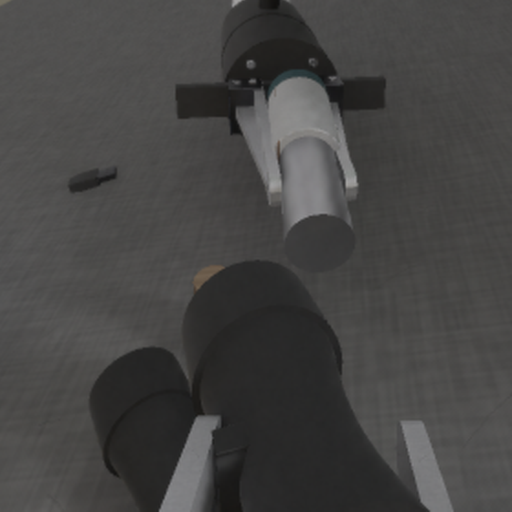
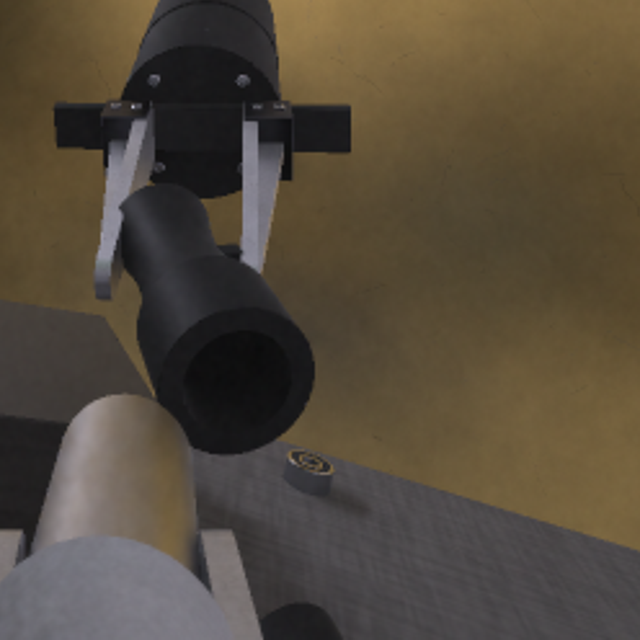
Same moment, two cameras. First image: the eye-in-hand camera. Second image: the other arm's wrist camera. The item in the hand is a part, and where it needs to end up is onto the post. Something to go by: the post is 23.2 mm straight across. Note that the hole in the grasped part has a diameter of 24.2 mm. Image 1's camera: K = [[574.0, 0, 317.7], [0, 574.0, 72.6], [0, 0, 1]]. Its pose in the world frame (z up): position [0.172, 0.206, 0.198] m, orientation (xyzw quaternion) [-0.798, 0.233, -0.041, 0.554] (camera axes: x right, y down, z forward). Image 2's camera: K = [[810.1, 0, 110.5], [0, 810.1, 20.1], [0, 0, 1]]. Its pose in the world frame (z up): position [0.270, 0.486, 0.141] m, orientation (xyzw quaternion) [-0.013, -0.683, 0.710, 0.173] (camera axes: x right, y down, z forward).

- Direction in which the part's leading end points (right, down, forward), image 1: [-0.32, -0.11, 0.94]
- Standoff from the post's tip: 34 mm
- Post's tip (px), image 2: [125, 463]
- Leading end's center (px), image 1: [248, 322]
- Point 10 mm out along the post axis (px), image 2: [128, 438]
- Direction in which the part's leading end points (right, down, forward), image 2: [0.16, 0.17, -0.97]
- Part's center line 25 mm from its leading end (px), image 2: [205, 320]
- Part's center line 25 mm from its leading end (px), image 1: [271, 381]
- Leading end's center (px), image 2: [238, 382]
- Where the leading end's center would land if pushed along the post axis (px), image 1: [250, 240]
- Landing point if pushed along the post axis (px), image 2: [256, 452]
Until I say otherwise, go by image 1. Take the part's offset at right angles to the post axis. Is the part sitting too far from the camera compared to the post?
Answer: No
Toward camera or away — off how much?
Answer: 4 mm toward the camera.
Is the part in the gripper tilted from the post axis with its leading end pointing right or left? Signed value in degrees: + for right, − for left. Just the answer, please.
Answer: -14
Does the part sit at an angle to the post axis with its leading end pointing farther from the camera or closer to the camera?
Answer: Farther
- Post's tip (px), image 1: [319, 244]
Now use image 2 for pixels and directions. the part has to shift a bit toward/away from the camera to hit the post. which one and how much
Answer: away, 1 mm
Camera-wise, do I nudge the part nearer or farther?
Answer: farther
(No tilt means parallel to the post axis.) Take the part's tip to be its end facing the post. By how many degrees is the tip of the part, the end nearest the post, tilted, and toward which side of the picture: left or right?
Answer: 12° to the right
